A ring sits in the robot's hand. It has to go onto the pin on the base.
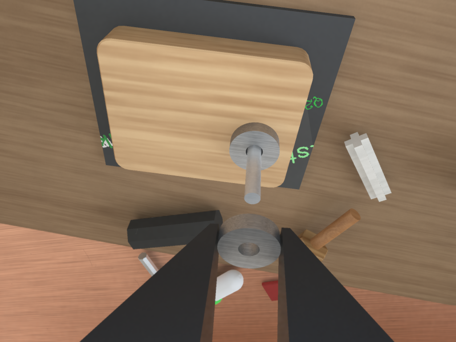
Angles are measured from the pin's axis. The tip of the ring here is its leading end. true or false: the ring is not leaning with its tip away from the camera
false
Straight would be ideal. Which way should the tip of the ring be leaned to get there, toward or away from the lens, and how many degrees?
Toward the lens, 2°
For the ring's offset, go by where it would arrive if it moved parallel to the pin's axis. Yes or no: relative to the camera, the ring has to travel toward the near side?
Yes
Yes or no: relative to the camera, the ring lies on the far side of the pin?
Yes
